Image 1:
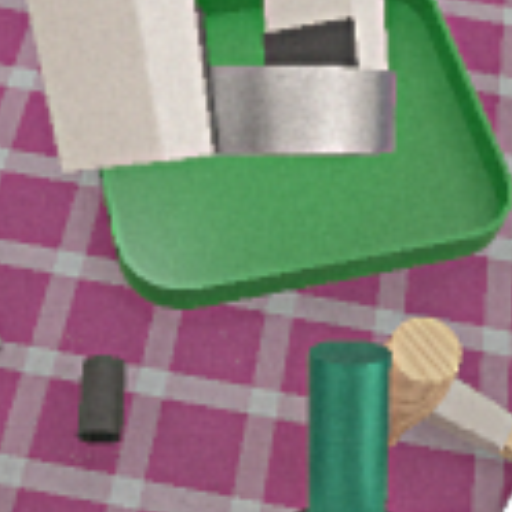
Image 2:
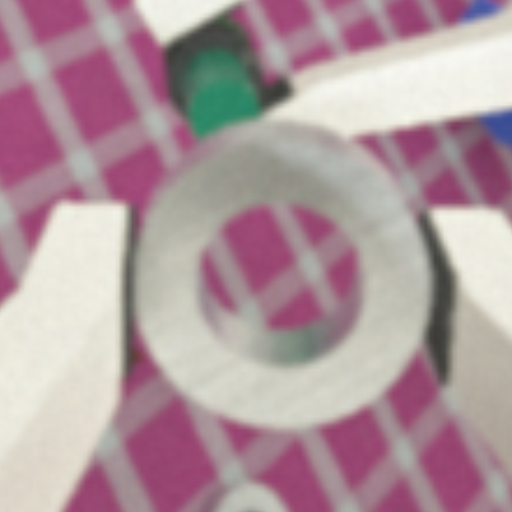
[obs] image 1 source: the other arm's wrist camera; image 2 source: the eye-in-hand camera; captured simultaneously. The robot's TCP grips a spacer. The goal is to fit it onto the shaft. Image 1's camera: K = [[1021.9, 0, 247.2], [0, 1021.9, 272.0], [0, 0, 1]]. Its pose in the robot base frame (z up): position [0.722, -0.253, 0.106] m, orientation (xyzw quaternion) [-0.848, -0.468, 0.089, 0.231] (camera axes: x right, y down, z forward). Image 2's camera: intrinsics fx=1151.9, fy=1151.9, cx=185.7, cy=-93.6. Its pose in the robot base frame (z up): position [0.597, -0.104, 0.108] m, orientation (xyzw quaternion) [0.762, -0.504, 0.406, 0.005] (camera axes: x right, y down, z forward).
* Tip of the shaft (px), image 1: (349, 351)
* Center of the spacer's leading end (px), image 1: (253, 151)
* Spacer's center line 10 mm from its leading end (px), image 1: (253, 77)
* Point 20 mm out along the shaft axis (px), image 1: (353, 211)
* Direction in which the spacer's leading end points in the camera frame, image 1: [0.00, 0.99, 0.14]
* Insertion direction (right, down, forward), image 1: [0.00, 0.97, 0.23]
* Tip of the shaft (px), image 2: (223, 115)
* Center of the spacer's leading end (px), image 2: (278, 253)
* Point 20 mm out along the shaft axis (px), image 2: (232, 148)
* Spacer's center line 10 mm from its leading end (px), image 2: (280, 284)
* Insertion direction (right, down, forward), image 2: [-0.03, -0.05, 1.00]
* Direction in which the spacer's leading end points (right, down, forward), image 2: [0.06, -0.10, 0.99]
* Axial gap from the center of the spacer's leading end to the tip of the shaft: 28 mm
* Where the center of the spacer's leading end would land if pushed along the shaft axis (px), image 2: (259, 191)
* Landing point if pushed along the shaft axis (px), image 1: (253, 349)

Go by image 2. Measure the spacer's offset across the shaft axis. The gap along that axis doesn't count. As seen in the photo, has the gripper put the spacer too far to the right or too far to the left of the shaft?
It has put it too far to the right.

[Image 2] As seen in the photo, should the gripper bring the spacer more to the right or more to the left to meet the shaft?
It should bring it more to the left.

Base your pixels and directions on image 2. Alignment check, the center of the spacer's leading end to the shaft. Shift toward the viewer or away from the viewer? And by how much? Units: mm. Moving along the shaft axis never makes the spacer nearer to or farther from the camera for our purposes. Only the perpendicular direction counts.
13 mm toward

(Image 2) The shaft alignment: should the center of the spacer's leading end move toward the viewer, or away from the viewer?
Toward

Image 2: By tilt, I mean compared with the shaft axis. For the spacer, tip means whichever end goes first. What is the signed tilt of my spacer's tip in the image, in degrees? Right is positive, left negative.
5.3°

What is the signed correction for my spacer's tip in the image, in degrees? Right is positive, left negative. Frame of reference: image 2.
-5.3°
